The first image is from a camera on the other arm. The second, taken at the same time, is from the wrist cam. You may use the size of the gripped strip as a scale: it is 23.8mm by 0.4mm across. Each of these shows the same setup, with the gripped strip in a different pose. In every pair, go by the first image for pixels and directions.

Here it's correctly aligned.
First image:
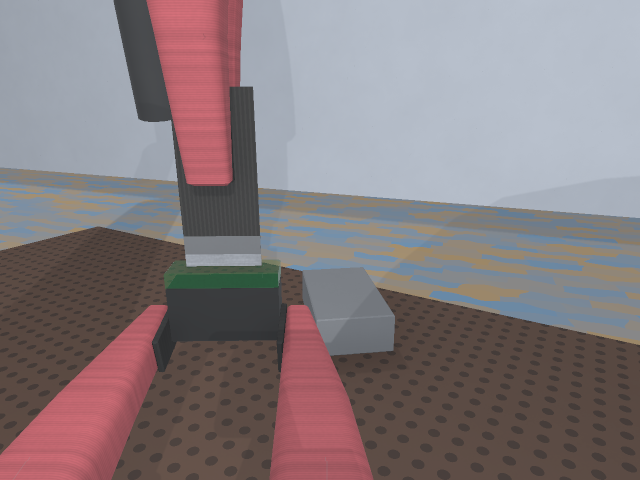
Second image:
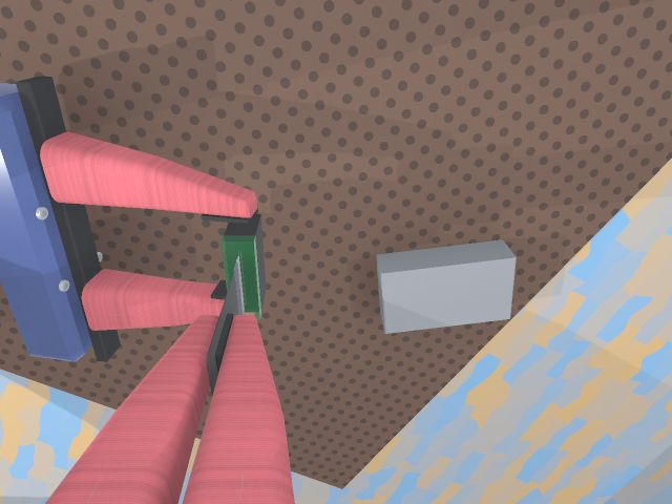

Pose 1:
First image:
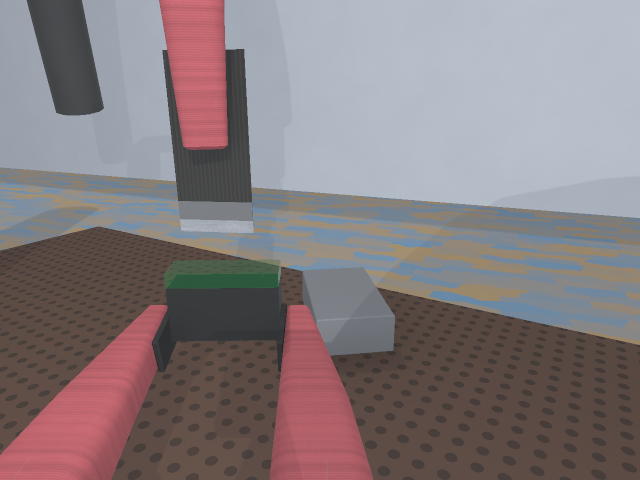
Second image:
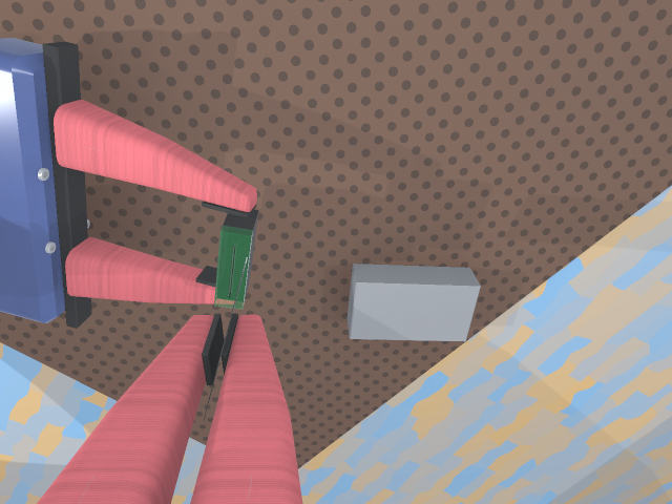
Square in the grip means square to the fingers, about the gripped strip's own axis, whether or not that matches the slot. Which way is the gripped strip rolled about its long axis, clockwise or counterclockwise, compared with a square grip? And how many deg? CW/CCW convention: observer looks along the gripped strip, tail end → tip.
clockwise, 16.9 deg

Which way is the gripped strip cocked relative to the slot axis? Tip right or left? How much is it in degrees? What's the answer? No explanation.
0.0 deg

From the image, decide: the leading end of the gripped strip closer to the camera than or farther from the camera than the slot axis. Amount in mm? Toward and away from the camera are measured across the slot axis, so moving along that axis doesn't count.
farther, 5 mm

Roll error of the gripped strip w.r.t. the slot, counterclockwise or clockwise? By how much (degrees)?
clockwise, 6.6 deg

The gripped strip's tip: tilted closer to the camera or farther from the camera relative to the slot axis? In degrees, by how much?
closer, 0.2 deg
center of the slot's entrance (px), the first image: [224, 266]
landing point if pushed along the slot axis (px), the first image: [219, 261]

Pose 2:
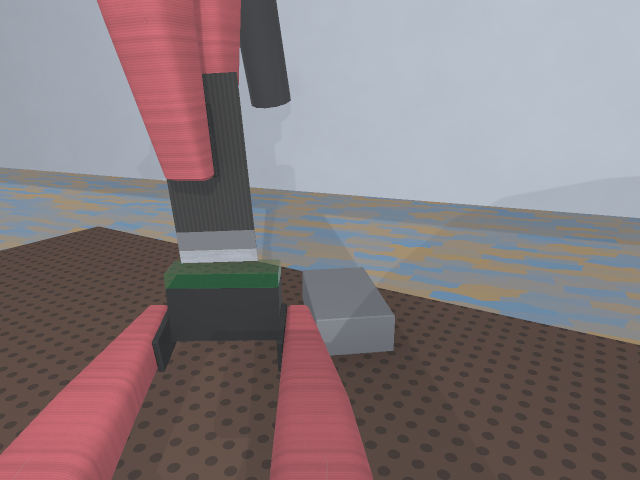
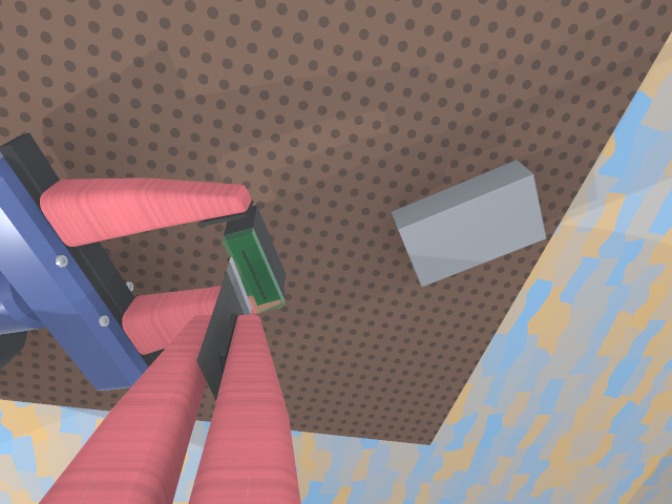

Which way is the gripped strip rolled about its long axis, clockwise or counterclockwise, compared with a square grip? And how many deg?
counterclockwise, 13.3 deg

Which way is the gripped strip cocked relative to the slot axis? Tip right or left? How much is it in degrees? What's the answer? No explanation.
right, 3.3 deg

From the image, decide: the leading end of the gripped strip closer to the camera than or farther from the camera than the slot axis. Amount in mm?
closer, 4 mm

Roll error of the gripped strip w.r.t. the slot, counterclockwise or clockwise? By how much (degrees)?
clockwise, 3.5 deg

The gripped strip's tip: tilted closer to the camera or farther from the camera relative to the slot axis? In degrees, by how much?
farther, 1.0 deg
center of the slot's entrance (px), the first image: [224, 266]
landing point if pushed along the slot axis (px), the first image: [220, 271]

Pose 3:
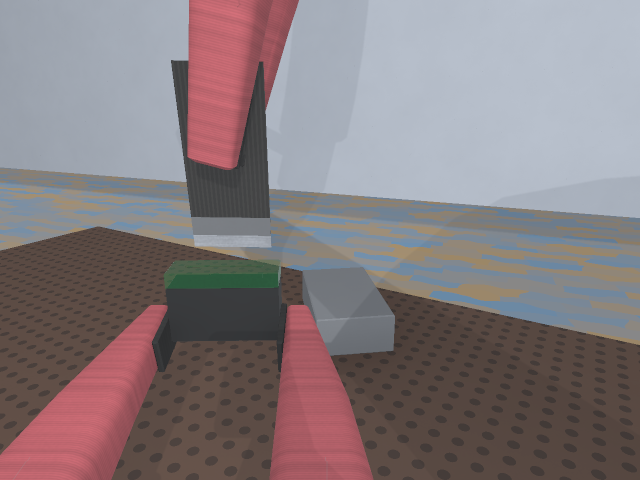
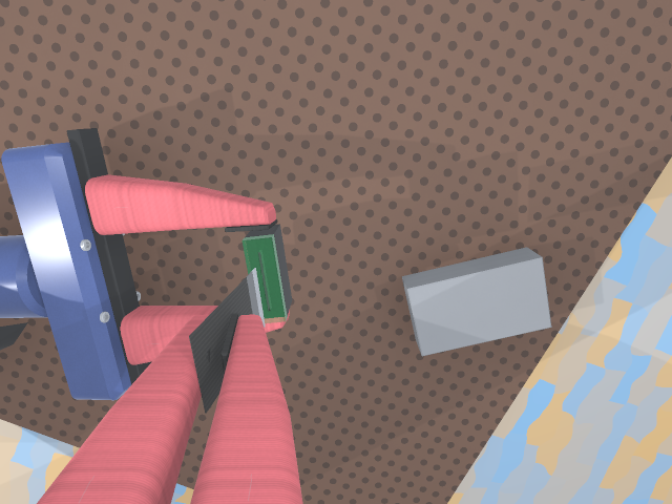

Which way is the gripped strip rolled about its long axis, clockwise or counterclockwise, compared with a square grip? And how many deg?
counterclockwise, 6.5 deg

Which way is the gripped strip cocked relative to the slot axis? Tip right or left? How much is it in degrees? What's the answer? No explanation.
right, 1.0 deg

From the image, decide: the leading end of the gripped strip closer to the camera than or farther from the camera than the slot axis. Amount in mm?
closer, 2 mm

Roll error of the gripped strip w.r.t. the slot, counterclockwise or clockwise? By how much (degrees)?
clockwise, 1.2 deg

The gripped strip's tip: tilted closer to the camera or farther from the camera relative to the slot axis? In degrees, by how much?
farther, 8.1 deg
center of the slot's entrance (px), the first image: [224, 266]
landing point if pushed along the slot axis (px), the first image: [234, 267]
